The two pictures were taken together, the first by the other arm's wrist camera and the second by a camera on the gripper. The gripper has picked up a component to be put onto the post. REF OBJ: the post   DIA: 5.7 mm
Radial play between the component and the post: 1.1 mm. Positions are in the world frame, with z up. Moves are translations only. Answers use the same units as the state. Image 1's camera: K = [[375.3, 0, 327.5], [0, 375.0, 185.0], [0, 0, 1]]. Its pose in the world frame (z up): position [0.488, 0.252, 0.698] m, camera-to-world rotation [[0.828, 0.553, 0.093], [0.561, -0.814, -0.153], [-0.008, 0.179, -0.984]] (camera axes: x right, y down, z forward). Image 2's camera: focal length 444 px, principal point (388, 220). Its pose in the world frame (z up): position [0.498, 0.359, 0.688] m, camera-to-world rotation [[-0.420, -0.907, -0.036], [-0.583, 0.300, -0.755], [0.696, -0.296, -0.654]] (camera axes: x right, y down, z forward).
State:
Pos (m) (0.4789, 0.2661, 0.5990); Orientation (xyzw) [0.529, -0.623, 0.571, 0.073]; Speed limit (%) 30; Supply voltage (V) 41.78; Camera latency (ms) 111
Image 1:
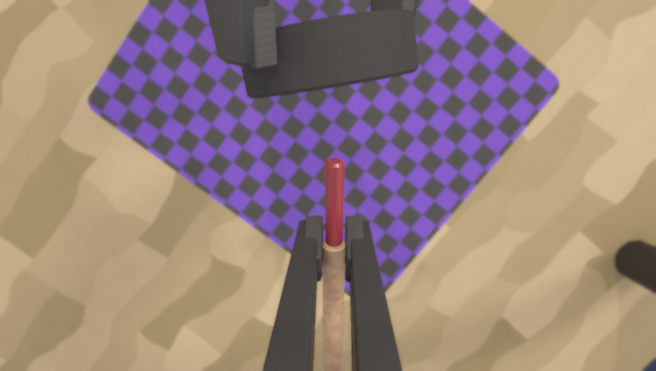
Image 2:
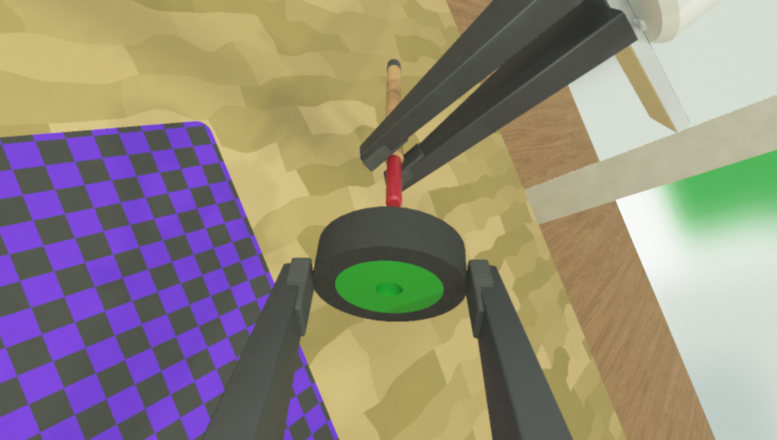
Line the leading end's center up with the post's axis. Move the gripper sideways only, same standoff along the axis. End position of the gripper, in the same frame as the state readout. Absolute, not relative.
(0.4800, 0.2661, 0.6007)
